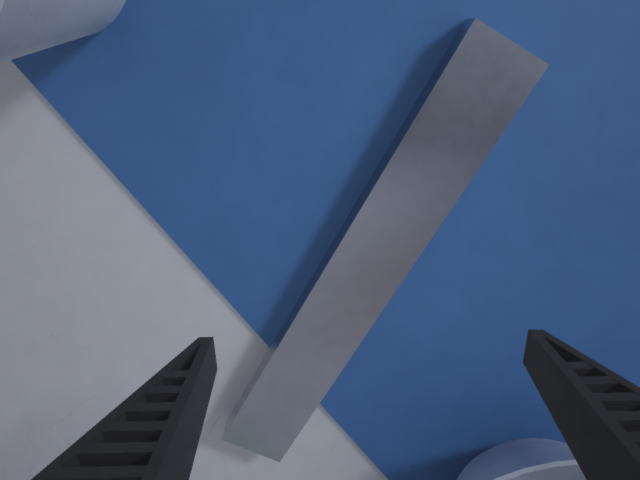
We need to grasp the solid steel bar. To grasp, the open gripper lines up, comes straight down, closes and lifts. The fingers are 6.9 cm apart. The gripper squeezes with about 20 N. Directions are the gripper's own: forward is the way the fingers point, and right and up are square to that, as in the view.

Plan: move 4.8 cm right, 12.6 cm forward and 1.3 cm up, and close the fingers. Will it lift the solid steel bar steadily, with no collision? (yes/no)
no

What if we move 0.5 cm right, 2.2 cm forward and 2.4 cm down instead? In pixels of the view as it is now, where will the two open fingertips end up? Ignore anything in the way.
[257, 375] and [500, 370]
